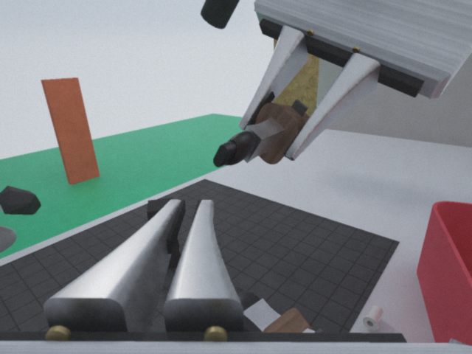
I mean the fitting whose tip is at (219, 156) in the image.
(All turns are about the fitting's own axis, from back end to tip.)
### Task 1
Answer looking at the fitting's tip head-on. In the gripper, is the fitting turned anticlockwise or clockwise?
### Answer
clockwise

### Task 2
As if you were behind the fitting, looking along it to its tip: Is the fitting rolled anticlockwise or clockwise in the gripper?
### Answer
anticlockwise
